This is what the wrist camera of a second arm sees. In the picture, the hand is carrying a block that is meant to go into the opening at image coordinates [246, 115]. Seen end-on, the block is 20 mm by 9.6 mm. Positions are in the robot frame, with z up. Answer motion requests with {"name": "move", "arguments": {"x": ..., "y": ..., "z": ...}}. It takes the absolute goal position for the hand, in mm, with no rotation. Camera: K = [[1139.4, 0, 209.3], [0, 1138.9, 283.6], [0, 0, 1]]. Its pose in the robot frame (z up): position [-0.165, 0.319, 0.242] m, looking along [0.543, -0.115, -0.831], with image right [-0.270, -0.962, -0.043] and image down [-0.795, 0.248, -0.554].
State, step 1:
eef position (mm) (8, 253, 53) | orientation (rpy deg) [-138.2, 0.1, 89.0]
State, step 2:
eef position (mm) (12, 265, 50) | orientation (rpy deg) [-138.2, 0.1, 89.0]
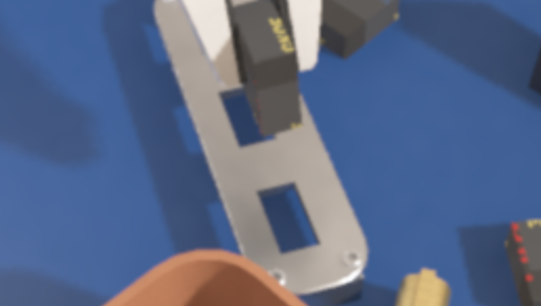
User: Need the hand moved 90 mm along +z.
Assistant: {"name": "move", "arguments": {"x": 12, "y": 265, "z": 140}}
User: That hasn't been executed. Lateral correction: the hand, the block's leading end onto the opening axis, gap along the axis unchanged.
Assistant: {"name": "move", "arguments": {"x": 33, "y": 265, "z": 50}}
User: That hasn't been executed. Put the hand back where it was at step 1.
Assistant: {"name": "move", "arguments": {"x": 8, "y": 253, "z": 53}}
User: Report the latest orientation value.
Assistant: [-138.2, 0.1, 89.0]
